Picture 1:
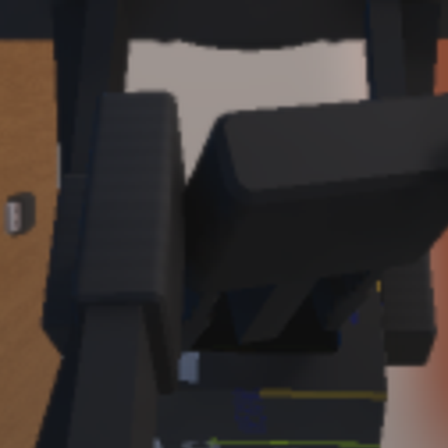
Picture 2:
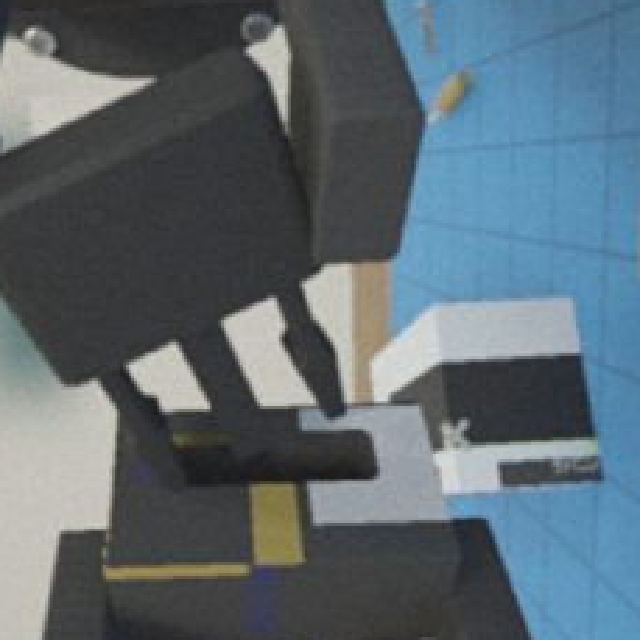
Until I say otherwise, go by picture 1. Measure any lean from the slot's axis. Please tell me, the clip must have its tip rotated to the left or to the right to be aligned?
To the right.
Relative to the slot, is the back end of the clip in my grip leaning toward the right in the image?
Yes
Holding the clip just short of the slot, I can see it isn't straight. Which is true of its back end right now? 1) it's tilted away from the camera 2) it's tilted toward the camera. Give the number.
2
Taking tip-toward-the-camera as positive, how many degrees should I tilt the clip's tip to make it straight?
2 degrees
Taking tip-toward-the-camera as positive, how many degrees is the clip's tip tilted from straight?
-2 degrees
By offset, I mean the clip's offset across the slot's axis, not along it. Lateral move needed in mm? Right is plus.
-1.9 mm
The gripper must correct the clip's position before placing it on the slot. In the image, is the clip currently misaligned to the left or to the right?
To the right
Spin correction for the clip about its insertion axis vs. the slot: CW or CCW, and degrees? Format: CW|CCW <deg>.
CW 15
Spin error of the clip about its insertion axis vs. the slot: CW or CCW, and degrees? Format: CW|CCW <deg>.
CCW 15
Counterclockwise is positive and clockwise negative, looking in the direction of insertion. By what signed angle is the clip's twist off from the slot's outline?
+15°
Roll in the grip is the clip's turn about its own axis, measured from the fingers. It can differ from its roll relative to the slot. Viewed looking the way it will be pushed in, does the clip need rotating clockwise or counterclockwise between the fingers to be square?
clockwise
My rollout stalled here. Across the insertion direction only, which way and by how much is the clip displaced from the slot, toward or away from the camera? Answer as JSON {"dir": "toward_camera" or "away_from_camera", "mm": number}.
{"dir": "toward_camera", "mm": 1.0}
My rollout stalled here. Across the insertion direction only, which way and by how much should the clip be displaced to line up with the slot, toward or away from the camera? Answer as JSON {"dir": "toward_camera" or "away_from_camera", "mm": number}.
{"dir": "away_from_camera", "mm": 1.0}
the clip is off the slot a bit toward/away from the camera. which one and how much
toward, 1.0 mm
